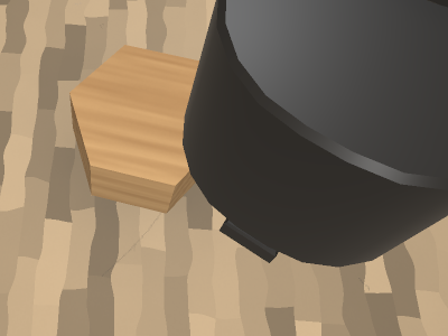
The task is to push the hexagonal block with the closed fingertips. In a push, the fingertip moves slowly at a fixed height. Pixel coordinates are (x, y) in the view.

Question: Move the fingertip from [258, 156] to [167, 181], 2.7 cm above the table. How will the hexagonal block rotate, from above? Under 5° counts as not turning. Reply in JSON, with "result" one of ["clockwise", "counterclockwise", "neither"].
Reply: {"result": "clockwise"}

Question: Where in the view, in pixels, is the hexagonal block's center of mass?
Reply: [145, 128]
